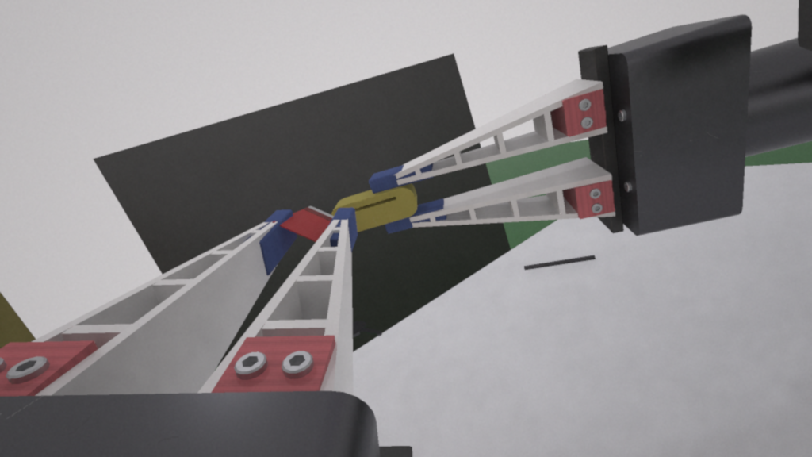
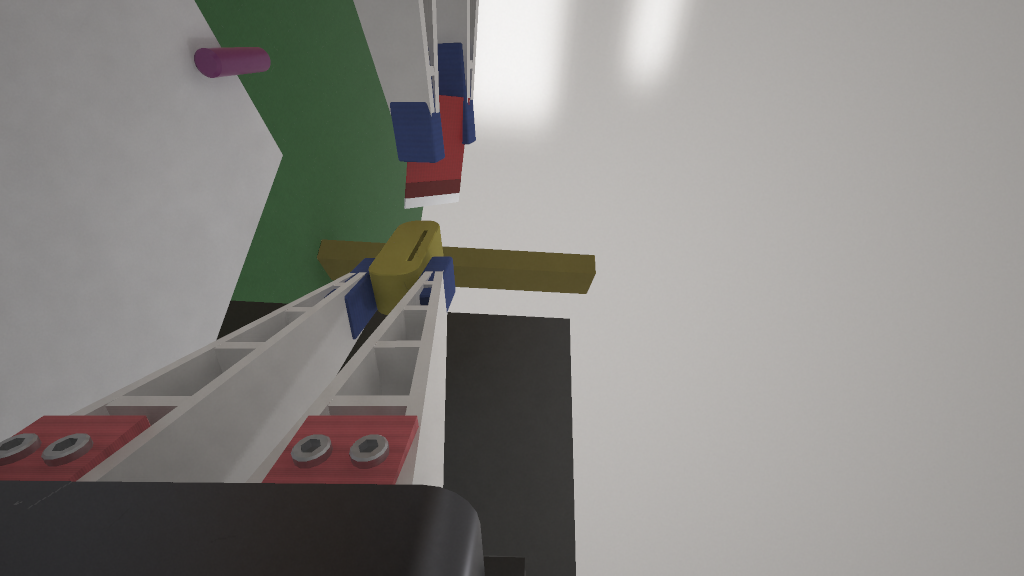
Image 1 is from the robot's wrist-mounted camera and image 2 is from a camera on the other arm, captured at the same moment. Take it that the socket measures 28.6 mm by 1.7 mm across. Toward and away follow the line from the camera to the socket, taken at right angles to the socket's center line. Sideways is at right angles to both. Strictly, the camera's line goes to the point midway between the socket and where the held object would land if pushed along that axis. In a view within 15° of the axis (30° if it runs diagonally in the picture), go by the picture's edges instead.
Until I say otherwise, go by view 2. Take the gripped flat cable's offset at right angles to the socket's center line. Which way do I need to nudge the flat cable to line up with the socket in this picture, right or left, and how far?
Left, 7.8 mm
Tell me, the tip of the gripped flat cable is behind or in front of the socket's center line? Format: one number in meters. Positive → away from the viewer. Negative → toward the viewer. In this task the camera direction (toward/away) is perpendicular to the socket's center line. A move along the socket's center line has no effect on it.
0.0191
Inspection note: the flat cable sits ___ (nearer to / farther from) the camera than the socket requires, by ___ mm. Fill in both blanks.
Farther from, 19.1 mm
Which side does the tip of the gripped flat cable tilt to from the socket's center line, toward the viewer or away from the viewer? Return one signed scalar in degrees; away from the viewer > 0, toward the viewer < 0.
0
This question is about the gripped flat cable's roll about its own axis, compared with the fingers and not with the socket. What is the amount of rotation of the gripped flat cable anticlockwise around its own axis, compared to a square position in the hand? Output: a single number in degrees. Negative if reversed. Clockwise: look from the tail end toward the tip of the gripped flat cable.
-25
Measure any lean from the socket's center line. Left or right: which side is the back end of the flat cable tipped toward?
Right
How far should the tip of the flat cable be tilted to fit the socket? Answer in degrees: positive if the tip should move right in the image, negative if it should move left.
+12°
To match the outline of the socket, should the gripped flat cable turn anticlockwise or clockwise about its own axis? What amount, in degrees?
Anticlockwise, 39 degrees
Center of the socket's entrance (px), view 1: (371, 205)
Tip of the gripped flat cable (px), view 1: (333, 216)
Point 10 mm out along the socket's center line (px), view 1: (369, 211)
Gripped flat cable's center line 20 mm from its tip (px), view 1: (319, 224)
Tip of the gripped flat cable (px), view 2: (432, 204)
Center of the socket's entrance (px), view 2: (418, 244)
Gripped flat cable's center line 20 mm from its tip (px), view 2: (437, 155)
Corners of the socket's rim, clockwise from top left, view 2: (423, 229), (428, 229), (411, 260), (406, 260)
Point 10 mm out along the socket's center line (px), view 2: (414, 218)
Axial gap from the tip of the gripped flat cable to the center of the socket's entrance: 0.0083 m
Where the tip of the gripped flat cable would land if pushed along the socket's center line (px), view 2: (435, 224)
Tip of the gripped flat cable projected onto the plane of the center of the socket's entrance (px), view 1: (336, 211)
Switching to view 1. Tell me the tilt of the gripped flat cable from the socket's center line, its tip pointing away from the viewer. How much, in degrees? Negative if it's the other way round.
6
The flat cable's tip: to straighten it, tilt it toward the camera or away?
Toward, by 6°.
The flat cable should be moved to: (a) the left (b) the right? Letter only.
b
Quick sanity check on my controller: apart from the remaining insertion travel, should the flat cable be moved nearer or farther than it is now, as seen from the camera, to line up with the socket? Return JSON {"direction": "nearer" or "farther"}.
{"direction": "nearer"}
